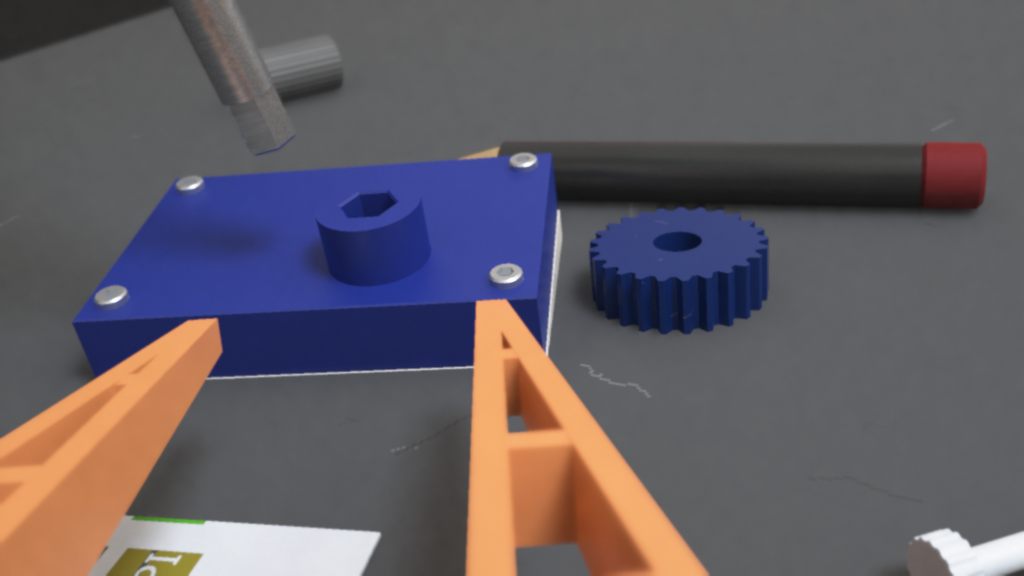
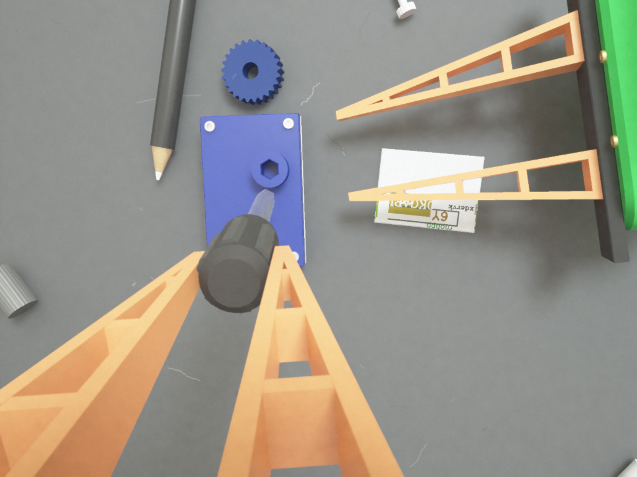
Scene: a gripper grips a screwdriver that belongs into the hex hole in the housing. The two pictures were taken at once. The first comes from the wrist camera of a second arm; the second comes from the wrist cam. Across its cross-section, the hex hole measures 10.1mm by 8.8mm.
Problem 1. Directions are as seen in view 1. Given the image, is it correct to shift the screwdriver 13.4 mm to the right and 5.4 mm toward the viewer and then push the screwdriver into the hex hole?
Not yet. Swing the screwdriver's rear end 11° to the right, pivoting on its leading end. Then make that move, and guide it straight in.
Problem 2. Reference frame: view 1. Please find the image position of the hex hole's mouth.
[367, 203]
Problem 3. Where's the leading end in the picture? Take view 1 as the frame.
[272, 142]
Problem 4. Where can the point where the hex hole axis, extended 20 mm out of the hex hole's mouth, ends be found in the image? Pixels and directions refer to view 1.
[344, 98]
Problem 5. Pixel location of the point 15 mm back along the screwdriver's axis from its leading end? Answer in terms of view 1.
[233, 64]
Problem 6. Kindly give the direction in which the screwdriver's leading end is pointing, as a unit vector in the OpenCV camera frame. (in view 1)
[0.30, 0.78, 0.56]
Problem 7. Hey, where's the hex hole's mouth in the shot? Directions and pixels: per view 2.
[269, 169]
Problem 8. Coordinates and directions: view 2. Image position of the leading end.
[266, 197]
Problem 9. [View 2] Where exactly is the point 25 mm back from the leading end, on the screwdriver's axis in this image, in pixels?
[261, 209]
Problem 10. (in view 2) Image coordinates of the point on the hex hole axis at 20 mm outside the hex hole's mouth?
[264, 167]
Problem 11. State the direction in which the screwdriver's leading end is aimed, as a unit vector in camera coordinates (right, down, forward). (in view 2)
[-0.03, -0.28, 0.96]
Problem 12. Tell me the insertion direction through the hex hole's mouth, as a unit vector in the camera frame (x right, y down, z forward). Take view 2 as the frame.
[0.03, -0.11, 0.99]
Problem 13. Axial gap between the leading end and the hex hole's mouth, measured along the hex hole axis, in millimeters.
12.6 mm
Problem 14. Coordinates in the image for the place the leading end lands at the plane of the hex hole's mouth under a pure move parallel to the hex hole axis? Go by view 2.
[269, 197]
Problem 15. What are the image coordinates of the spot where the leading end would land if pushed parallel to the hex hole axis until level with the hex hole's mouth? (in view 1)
[290, 206]
